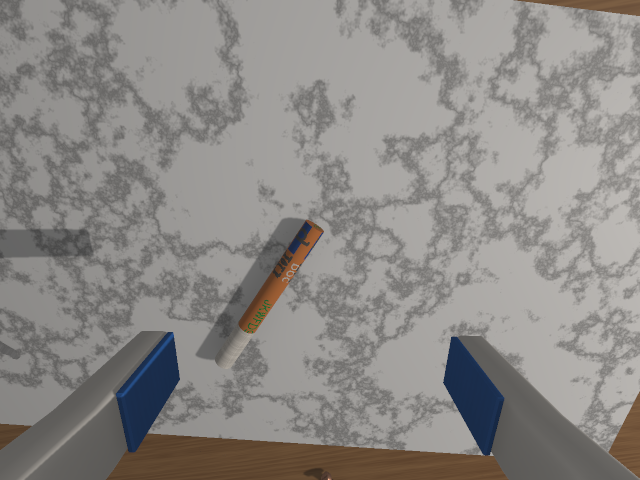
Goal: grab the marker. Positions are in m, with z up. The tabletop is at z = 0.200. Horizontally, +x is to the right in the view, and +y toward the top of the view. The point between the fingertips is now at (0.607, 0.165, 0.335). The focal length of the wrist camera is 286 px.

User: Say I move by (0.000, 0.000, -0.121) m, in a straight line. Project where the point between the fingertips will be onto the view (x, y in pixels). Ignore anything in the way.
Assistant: (315, 243)

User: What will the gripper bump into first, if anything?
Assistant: Nothing

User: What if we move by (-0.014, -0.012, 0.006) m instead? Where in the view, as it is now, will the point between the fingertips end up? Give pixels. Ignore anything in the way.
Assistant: (268, 404)

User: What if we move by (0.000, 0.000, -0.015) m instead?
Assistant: (313, 329)
